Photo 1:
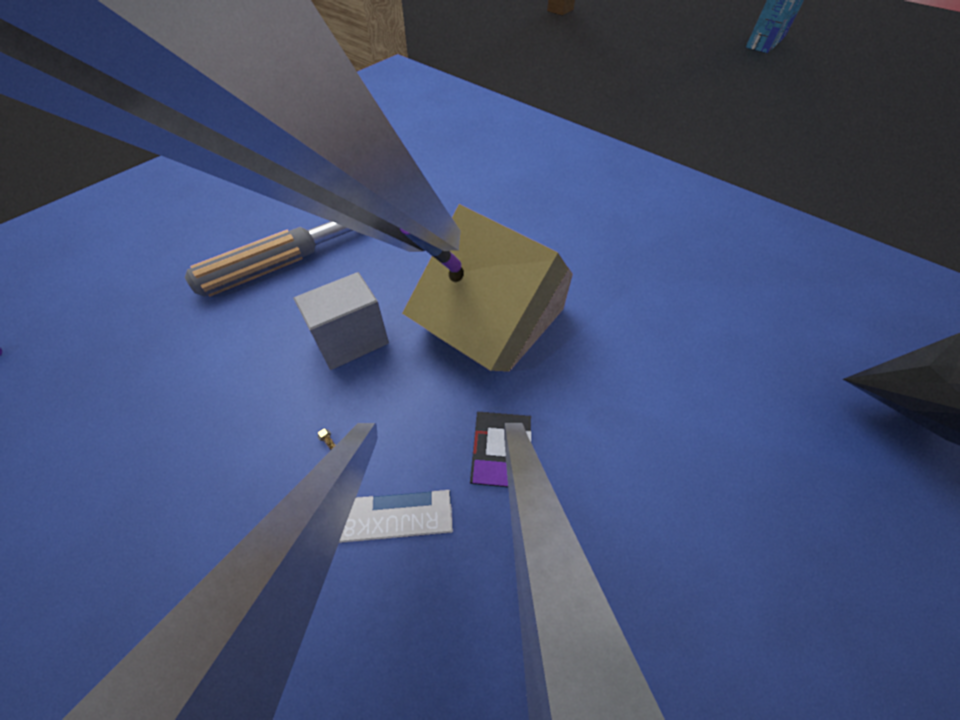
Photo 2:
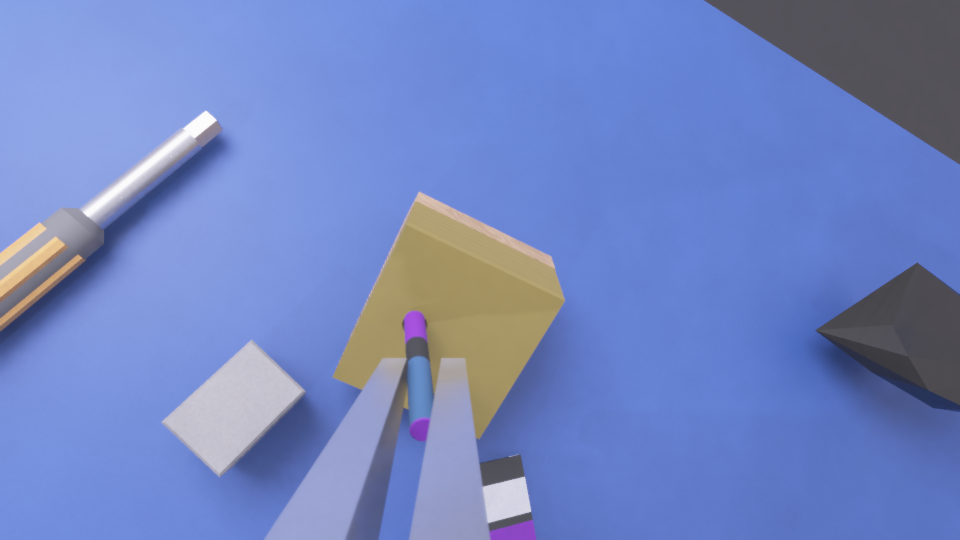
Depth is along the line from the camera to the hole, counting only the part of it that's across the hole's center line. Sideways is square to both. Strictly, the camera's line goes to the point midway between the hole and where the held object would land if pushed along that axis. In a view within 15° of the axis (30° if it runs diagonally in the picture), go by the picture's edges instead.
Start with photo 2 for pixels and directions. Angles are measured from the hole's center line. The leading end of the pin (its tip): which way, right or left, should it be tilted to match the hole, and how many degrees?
Right, 8°

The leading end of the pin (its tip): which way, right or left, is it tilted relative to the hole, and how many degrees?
Left, 8°

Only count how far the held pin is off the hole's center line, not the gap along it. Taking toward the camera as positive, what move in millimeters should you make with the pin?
-3.0 mm

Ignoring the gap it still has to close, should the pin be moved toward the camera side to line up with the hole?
No

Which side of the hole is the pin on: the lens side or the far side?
the lens side
